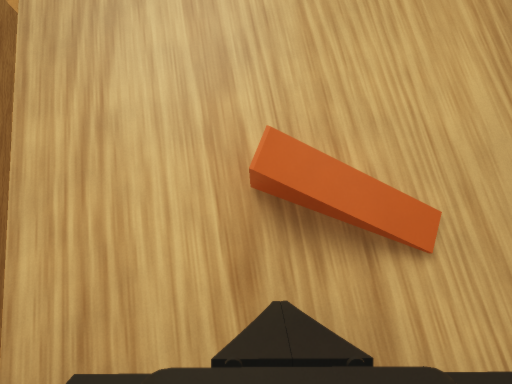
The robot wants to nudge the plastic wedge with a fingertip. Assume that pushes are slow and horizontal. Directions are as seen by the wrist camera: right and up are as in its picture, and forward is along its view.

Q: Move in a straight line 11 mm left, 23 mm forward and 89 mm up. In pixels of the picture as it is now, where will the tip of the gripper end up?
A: (256, 129)

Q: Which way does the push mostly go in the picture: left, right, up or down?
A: up

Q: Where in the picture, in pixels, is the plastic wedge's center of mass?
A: (323, 185)

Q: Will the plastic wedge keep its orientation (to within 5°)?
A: No.
